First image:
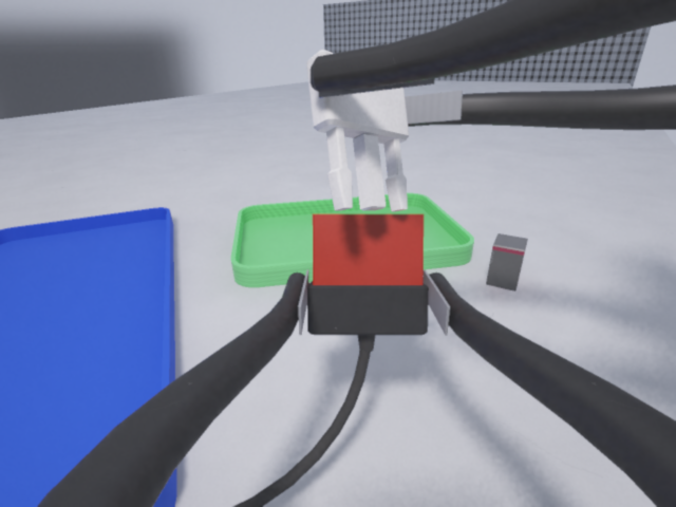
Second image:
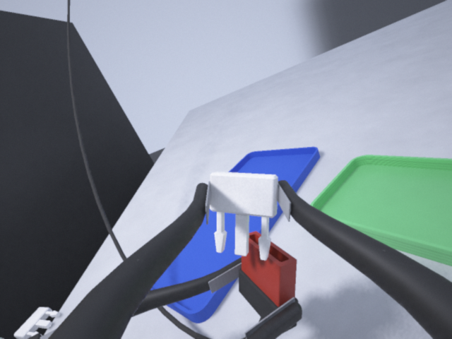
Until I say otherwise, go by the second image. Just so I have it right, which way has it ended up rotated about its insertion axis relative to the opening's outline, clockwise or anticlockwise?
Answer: Anticlockwise

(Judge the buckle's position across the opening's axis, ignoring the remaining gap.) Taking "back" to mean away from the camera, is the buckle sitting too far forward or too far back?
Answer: too far forward

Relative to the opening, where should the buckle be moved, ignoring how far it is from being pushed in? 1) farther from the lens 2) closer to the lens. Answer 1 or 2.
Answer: 1

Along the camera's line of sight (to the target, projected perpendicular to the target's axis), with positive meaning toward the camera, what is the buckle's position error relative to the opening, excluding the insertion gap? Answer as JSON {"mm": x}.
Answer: {"mm": 8.6}

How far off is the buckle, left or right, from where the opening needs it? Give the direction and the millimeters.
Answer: 11.5 mm left

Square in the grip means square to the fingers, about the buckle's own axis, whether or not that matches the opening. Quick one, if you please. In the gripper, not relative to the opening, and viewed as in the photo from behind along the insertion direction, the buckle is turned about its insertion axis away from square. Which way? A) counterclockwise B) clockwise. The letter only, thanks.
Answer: B

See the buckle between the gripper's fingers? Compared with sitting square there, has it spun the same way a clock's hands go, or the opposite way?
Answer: It has spun the same way as a clock's hands, by 21°.

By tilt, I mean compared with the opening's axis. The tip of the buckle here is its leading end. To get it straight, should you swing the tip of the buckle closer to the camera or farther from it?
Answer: farther
